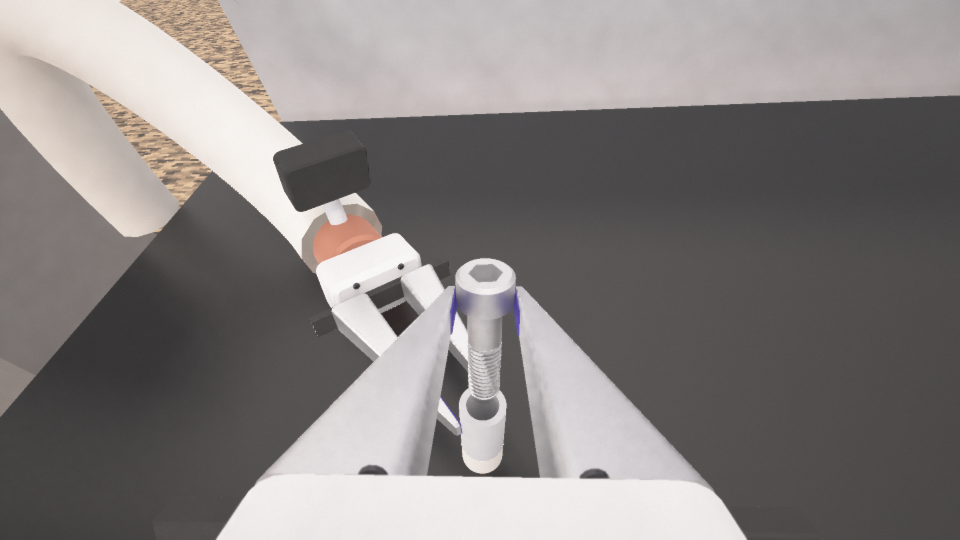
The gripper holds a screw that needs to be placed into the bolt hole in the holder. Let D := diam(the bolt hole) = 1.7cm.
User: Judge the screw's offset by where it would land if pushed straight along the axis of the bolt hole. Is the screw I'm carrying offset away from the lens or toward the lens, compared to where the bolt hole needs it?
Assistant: It's offset away from the lens.

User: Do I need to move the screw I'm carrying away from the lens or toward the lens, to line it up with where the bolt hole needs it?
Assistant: I need to move it toward the lens.

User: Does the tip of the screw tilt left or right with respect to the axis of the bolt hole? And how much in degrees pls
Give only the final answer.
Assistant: 0°

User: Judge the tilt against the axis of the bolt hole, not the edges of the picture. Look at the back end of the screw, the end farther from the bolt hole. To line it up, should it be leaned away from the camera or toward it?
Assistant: Toward it

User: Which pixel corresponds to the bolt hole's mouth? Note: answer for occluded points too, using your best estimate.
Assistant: [482, 404]

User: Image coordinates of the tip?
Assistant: [484, 388]

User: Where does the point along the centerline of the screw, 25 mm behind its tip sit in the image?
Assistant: [484, 352]

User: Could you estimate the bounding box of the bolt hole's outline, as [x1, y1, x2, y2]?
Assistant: [466, 390, 499, 420]

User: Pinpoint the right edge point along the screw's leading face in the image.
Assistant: [498, 388]

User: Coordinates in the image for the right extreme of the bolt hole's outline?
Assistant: [499, 405]

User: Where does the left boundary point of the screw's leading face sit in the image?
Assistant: [469, 387]

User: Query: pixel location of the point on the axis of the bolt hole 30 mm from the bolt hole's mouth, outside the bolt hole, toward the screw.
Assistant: [482, 372]

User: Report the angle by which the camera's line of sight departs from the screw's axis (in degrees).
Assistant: 40°

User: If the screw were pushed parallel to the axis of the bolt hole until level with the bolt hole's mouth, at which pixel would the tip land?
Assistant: [483, 396]

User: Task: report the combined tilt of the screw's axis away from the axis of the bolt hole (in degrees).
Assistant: 9°

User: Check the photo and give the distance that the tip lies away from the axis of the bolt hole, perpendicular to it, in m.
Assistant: 0.0045 m
